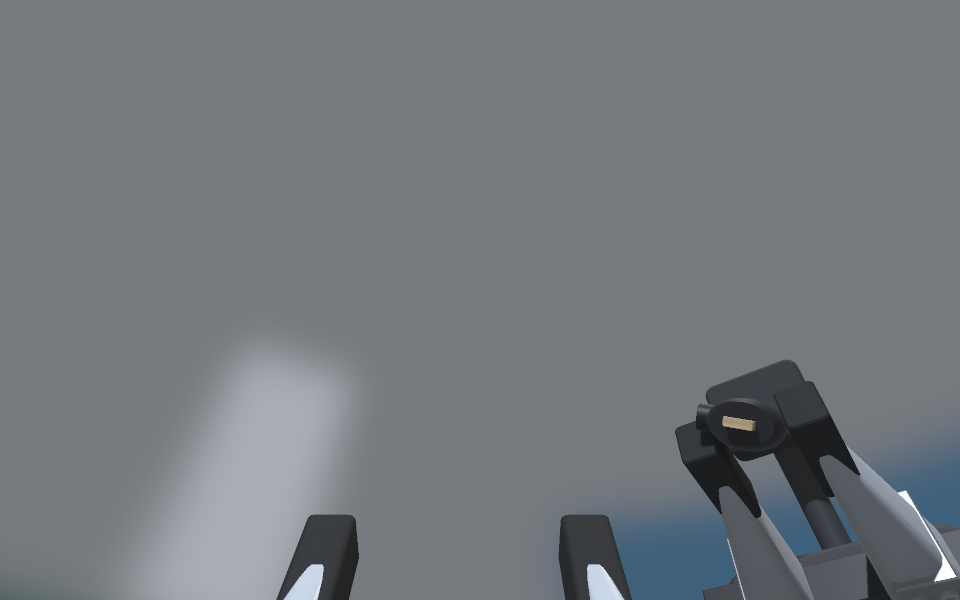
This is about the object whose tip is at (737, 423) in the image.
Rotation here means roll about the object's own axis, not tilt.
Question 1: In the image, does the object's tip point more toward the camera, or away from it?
Toward
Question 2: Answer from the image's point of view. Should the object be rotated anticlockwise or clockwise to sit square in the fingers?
Anticlockwise
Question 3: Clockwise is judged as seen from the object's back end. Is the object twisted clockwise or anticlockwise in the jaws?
Anticlockwise
